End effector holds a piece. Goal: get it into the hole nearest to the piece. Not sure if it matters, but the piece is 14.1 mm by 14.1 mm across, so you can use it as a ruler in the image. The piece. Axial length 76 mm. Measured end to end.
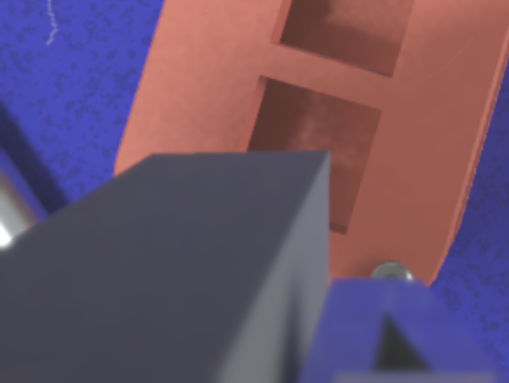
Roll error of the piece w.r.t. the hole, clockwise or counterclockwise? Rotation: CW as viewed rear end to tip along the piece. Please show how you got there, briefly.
Across its tip, its midline runs from (158, 239) to (323, 234)
Matched to the hole, that would run from (162, 216) to (319, 256)
So it's rolled about 16° counterclockwise
=> Counterclockwise
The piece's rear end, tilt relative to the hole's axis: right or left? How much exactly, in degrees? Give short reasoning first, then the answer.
Tip at (241, 237)
30 mm back along its center line: (158, 360)
If it were straight, that would be at (78, 340)
The difference has a component of 77.3 px right
At about 18.6 px/mm, that's 77.3 / 18.6 = 4.2 mm
Its rear end leans asin(4.2 / 30) = 8° that way, so its tip points left
=> Right, 8°
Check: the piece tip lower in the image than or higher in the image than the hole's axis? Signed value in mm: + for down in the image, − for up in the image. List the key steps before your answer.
Tip at (241, 237), hole at (302, 154)
Gap along the axis ≈ 46.0 mm
Pushed straight in, it lands at (348, 168)
Its miss has a component of 14.4 px down in the image
Scale that way ≈ 8.02 px/mm
Offset = 14.4 / 8.02 = 1.8 mm
=> 1.8
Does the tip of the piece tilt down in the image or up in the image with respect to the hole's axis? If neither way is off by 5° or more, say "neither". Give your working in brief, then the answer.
Tip at (241, 237)
30 mm back along its center line: (158, 360)
If it were straight, that would be at (78, 340)
The difference has a component of 21.8 px down in the image
At about 18.95 px/mm, that's 21.8 / 18.95 = 1.2 mm
Its rear end leans asin(1.2 / 30) = 2° that way, so its tip points up in the image
=> neither
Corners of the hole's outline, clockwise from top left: (259, 74), (382, 110), (345, 235), (221, 199)
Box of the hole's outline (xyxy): [221, 74, 382, 235]
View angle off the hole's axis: 14°
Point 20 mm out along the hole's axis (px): (258, 174)
